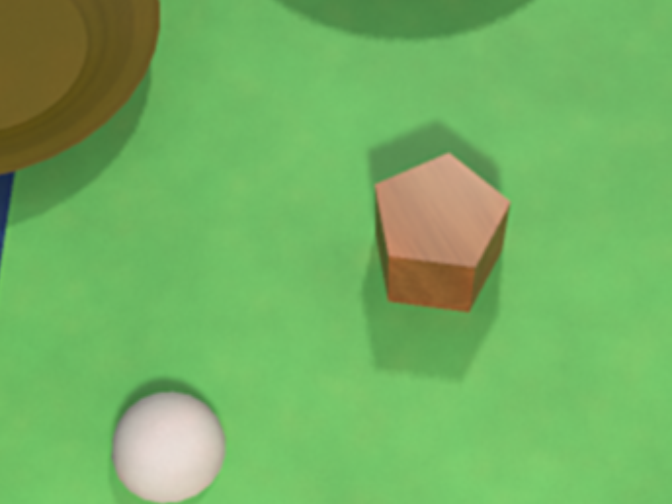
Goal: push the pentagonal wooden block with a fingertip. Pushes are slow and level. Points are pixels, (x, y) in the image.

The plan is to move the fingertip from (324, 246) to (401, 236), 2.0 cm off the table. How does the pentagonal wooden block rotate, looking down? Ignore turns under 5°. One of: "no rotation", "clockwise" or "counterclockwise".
no rotation

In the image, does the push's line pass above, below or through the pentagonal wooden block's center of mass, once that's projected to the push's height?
Through it

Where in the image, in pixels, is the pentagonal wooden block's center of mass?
(437, 236)
